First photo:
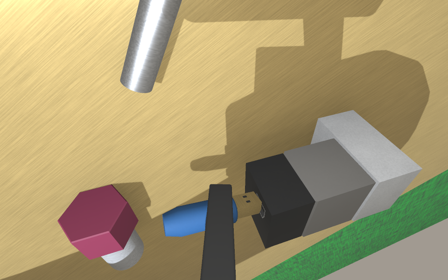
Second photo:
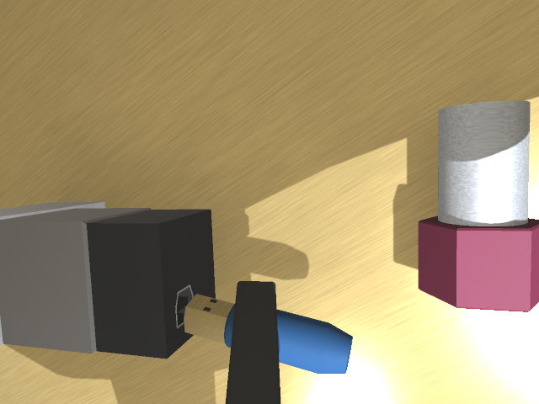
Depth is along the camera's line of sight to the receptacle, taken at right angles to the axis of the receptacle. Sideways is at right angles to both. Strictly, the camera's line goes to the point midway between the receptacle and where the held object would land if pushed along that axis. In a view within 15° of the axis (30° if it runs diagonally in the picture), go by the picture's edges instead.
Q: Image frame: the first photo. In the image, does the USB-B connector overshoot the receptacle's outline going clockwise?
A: No.
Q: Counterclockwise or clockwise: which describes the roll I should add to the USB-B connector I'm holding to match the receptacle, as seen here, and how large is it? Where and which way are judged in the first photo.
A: Clockwise, 17°.
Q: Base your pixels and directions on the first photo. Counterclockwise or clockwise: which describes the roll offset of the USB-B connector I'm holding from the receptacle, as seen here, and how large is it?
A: Counterclockwise, 17°.
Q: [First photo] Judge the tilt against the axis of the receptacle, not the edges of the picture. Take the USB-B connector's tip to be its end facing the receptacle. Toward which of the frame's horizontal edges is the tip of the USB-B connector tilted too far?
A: Toward the bottom edge
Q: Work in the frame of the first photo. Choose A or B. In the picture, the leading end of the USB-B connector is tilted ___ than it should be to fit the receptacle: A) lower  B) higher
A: A
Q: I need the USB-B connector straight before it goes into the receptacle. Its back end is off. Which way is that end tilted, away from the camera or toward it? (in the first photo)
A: Toward the camera.
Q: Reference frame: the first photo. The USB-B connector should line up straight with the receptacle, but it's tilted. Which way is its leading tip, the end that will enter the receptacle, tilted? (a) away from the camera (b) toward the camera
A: a
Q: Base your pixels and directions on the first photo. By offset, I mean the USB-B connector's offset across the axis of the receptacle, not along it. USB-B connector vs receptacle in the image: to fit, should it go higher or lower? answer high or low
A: low
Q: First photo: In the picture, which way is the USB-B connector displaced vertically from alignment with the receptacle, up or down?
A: Up
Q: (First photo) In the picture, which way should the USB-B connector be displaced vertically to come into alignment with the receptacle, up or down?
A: Down
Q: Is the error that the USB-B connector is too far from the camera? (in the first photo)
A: No
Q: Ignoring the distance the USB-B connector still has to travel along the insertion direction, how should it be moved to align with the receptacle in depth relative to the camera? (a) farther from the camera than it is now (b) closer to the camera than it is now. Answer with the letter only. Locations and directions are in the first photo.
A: a
